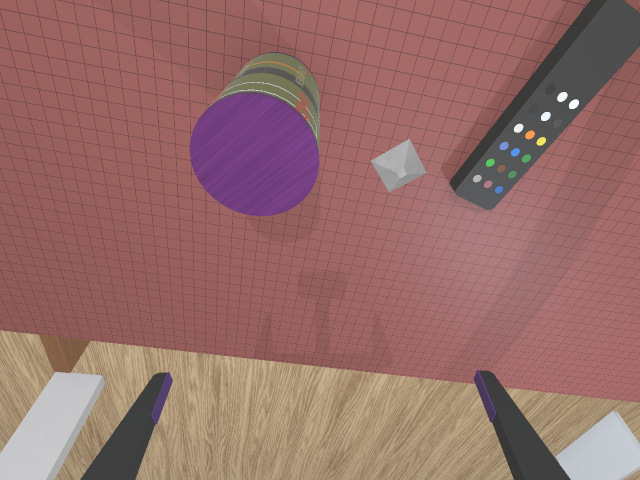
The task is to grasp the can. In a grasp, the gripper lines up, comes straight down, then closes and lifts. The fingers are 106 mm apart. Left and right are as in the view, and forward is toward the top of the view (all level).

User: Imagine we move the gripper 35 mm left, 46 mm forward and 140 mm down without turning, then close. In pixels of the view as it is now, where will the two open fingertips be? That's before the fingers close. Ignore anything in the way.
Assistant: (172, 118) and (352, 116)

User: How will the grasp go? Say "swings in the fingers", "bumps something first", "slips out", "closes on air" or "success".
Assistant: success
